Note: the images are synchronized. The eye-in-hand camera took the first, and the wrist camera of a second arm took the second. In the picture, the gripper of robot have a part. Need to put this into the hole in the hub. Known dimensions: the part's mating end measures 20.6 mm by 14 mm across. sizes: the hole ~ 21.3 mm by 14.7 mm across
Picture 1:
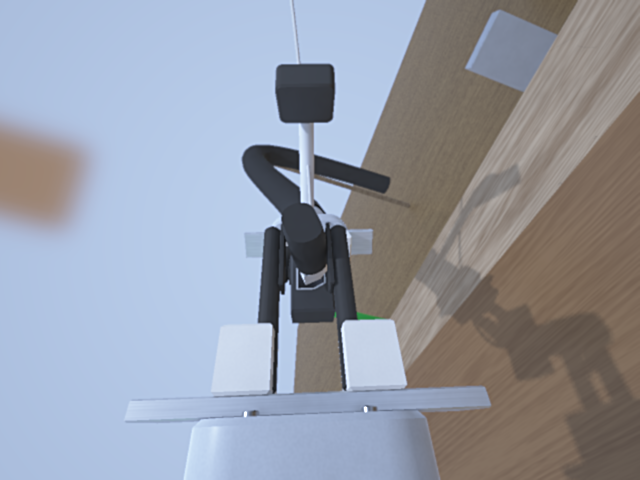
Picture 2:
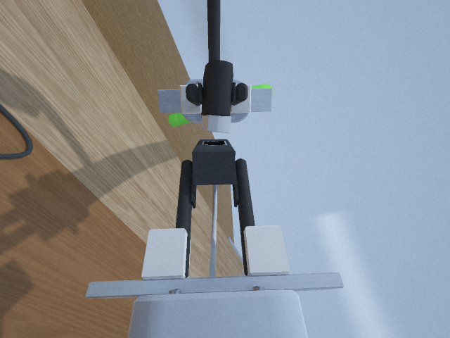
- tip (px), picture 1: (310, 264)
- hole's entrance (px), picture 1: (310, 270)
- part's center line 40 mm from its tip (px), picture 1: (301, 223)
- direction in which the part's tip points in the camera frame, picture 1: [0.09, 0.51, 0.85]
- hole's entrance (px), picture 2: (214, 142)
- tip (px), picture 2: (214, 131)
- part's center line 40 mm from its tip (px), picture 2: (218, 68)
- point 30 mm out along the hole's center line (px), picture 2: (213, 97)
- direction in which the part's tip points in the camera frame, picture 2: [-0.08, 0.98, 0.20]
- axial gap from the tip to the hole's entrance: 7.7 mm
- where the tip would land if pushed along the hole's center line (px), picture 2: (214, 142)
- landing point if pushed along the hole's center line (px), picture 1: (310, 270)
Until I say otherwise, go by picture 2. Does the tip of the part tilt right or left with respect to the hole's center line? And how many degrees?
left, 5°
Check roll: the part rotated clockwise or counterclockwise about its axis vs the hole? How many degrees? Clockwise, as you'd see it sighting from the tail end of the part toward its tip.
counterclockwise, 20°
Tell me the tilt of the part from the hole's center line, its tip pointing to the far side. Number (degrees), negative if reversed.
-3
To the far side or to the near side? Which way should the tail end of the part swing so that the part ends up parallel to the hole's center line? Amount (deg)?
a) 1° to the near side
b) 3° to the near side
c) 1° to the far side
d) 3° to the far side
b
